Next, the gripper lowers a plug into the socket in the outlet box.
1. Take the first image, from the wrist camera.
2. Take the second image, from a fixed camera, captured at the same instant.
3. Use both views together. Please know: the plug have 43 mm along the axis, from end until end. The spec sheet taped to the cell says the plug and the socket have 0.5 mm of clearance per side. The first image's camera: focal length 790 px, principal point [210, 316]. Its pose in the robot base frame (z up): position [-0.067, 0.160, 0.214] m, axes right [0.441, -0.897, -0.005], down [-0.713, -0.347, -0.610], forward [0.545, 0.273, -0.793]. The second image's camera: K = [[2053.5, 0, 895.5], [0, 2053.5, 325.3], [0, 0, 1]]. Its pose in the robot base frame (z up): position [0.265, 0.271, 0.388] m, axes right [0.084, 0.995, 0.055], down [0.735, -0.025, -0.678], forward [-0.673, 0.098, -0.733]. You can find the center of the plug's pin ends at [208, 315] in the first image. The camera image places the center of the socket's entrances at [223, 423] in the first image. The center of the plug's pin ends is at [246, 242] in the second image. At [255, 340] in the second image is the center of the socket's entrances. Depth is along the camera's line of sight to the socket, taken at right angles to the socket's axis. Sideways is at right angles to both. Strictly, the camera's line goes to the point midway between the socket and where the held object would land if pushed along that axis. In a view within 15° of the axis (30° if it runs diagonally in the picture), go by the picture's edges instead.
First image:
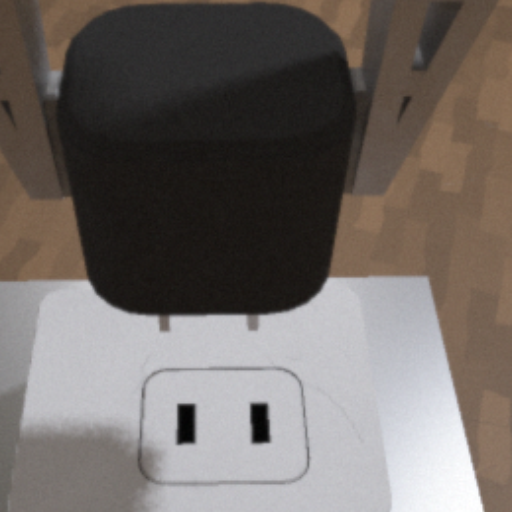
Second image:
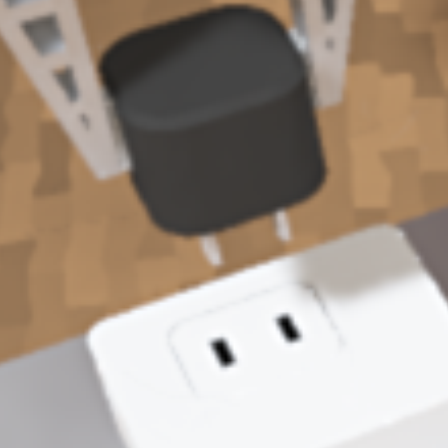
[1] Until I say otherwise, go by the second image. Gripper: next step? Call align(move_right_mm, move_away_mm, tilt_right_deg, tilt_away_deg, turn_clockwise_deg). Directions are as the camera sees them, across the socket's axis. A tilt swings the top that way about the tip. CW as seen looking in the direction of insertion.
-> align(-2.7, 2.1, 0, 0, 0)
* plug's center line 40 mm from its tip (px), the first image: [206, 86]
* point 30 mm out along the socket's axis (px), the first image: [224, 317]
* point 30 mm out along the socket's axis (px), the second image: [226, 227]
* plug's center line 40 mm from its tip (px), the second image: [203, 71]
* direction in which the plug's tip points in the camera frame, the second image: [-0.05, 0.68, 0.73]
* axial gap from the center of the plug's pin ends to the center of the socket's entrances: 27.2 mm
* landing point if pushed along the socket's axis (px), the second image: [272, 344]
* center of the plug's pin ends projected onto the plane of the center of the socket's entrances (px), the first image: [209, 410]
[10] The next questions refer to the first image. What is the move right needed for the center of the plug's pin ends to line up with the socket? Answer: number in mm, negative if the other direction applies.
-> 2.3
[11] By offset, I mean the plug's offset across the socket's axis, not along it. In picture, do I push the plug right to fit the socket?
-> Yes
